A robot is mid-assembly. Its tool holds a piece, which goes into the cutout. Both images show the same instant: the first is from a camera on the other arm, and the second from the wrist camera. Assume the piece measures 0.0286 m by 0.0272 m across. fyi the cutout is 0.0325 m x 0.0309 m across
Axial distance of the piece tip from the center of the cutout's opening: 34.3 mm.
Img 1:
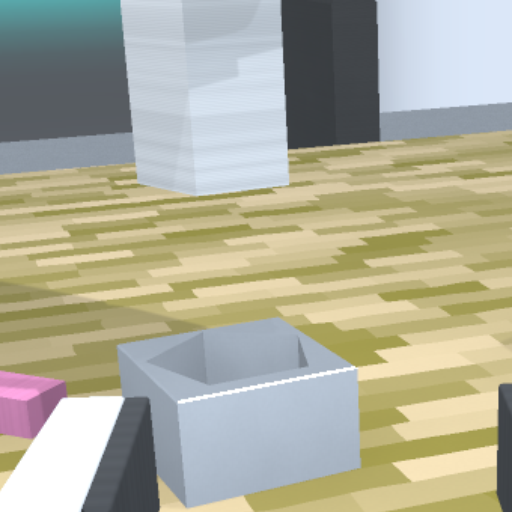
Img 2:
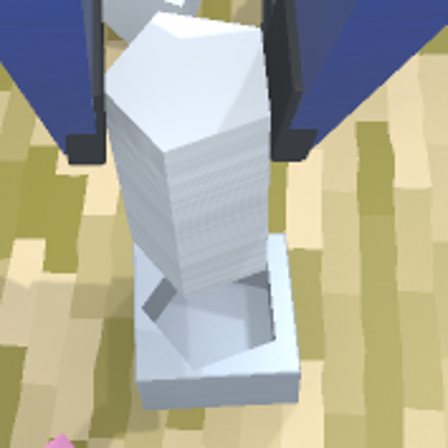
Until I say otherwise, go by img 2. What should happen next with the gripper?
It's lined up and straight, so push it straight in.
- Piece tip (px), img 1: [219, 179]
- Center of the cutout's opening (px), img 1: [233, 354]
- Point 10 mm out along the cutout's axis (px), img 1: [229, 305]
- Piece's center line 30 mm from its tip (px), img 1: [207, 9]
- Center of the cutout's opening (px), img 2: [213, 303]
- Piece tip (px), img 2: [204, 234]
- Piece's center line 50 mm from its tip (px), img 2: [190, 87]
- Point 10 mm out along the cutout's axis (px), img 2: [211, 285]
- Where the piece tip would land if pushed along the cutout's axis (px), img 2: [210, 303]
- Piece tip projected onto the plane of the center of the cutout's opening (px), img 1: [232, 354]
